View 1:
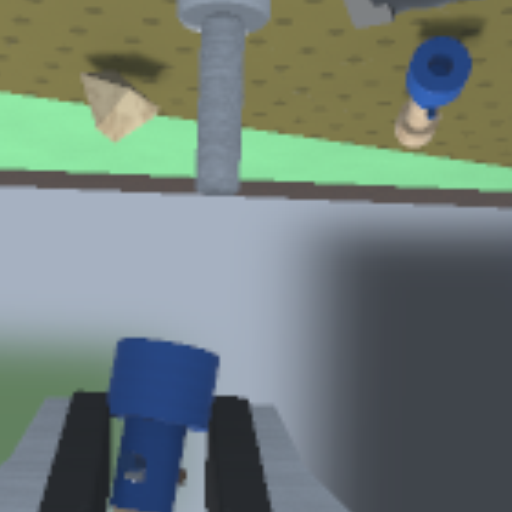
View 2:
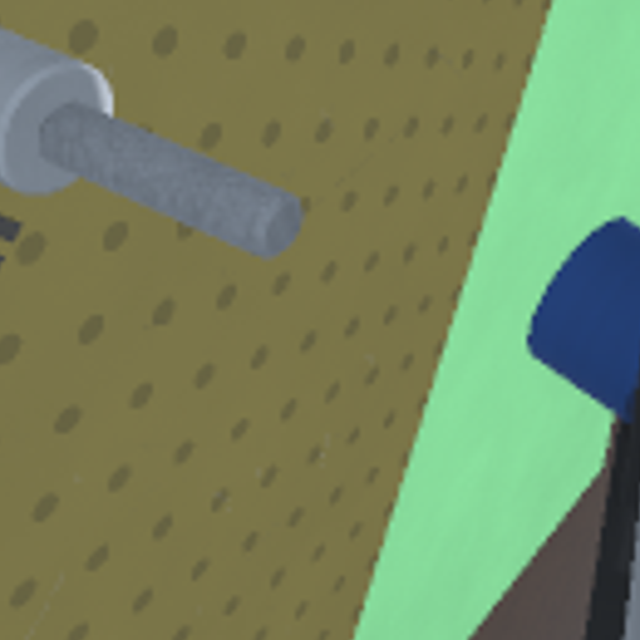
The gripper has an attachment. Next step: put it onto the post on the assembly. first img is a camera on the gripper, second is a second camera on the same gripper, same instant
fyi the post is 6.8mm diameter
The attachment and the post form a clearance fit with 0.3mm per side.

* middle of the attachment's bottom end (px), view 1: (168, 349)
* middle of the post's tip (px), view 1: (217, 193)
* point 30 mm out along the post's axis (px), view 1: (210, 387)
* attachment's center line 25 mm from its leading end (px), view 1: (143, 494)
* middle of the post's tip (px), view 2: (283, 228)
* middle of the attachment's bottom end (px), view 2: (579, 286)
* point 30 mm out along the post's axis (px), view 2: (554, 347)
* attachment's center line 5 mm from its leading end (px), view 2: (616, 311)
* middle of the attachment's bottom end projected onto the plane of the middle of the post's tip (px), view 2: (393, 207)
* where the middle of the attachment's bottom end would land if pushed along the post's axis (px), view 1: (174, 212)

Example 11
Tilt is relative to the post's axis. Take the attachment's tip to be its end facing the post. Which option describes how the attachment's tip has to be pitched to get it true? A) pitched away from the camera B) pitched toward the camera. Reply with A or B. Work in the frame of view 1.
B

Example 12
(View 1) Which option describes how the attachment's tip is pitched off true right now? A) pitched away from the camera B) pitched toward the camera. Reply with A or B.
A

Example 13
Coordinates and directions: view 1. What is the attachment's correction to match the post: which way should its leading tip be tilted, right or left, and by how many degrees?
Left, 7 degrees

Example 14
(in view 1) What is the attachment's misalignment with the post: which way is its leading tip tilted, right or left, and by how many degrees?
Right, 7 degrees

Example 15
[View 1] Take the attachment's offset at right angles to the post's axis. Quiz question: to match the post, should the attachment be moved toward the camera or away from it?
Toward it

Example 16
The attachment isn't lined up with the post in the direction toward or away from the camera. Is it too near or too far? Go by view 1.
Too far

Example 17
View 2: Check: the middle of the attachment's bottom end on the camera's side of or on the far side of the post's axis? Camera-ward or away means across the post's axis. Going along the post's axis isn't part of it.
far side
